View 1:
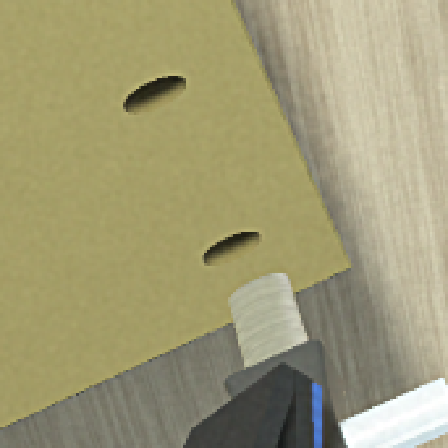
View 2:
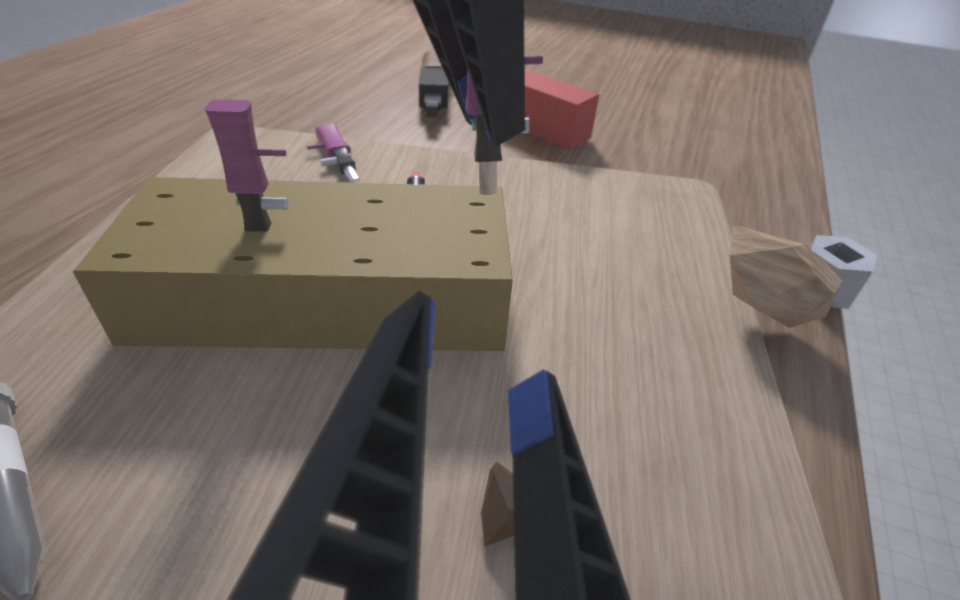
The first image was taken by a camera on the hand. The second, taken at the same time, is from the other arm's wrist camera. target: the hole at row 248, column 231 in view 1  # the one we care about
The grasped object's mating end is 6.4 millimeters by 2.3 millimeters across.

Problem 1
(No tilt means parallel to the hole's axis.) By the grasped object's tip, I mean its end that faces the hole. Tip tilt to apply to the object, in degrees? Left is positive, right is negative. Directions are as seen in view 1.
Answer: +3°
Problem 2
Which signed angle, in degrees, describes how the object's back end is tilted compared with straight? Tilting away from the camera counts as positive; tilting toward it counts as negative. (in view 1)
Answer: +5°
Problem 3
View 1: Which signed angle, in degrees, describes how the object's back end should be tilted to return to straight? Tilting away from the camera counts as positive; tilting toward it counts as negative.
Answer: -5°
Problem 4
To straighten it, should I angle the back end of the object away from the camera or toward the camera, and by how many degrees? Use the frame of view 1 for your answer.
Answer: Toward the camera, 5 degrees
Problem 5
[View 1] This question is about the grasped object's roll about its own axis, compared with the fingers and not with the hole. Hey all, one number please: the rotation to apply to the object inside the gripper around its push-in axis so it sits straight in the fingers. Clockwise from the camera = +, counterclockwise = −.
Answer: -25°
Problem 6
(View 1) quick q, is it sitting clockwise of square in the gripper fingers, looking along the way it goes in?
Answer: yes
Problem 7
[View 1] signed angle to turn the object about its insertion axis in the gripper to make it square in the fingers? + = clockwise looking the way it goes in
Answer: -25°
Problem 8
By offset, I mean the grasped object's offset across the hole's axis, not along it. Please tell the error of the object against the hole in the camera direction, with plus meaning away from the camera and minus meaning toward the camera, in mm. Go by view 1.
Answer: -9.2 mm
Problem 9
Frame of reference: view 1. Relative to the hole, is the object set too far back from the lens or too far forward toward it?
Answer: Too far forward toward the lens, 9.2 mm.
